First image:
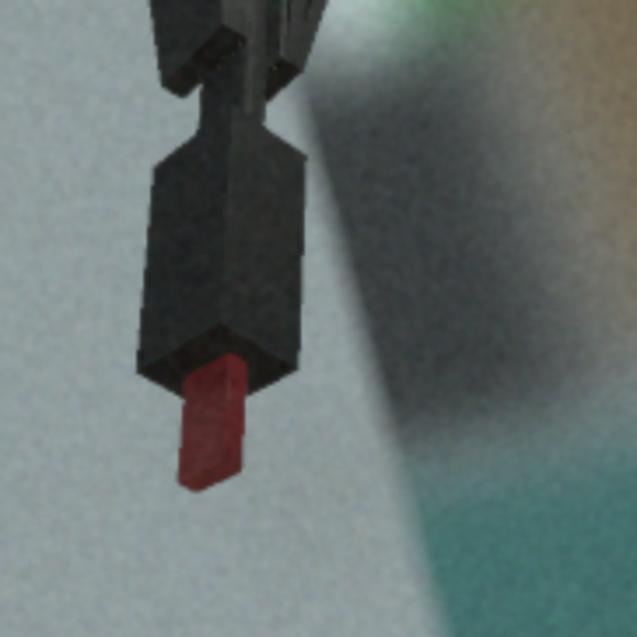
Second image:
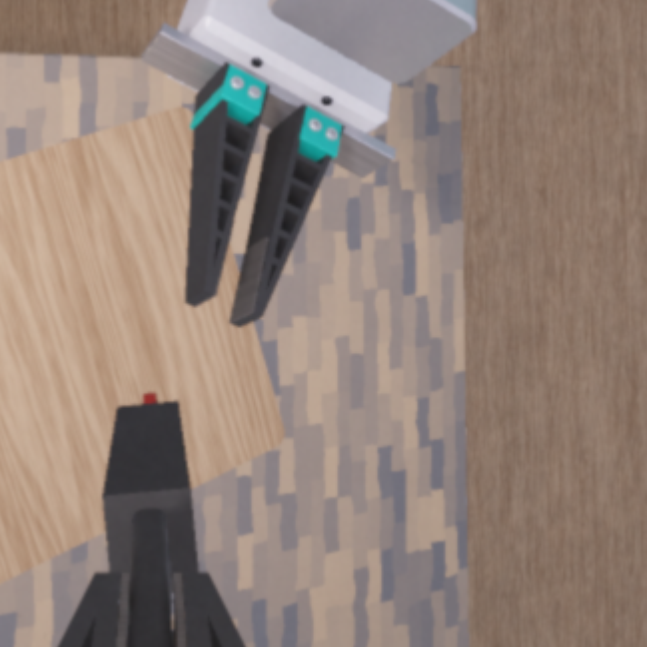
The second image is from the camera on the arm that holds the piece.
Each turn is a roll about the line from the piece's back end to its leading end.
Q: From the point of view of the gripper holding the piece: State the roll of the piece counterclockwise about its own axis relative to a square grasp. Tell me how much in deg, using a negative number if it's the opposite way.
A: +5
